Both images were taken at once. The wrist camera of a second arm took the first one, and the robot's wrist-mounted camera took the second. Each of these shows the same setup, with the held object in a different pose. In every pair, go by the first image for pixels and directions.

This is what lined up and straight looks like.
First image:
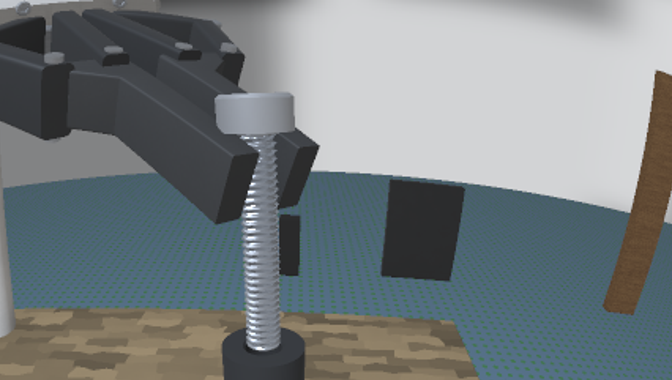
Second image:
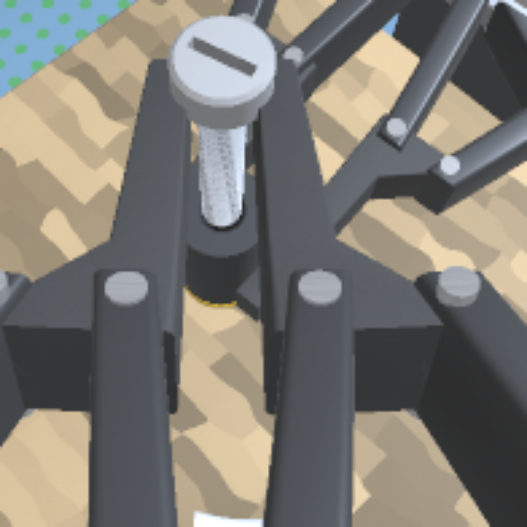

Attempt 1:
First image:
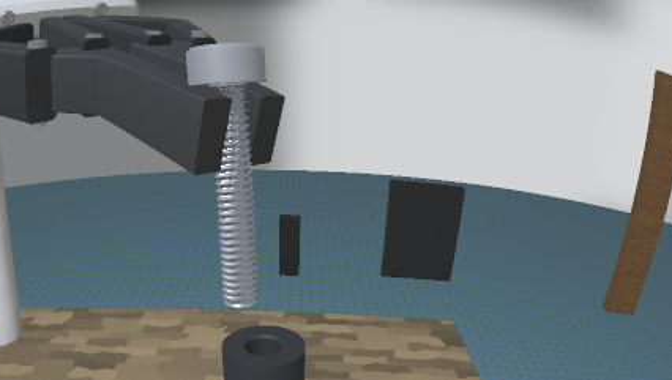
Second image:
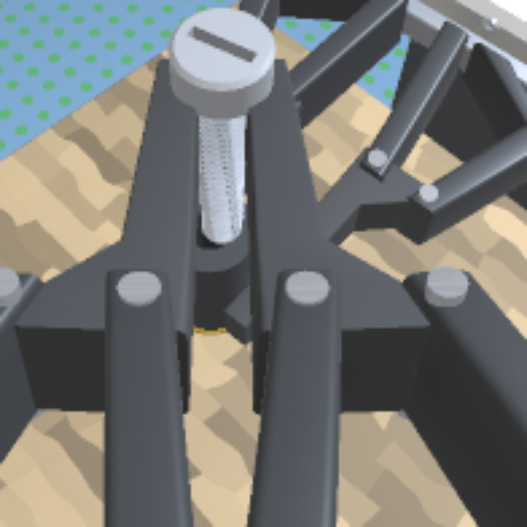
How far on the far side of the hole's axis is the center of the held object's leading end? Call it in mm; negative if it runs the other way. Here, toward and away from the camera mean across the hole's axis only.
2.0

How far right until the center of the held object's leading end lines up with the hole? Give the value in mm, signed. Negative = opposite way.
4.9

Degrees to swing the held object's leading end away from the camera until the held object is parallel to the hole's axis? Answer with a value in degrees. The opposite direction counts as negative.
0
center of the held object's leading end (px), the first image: x=240, y=301
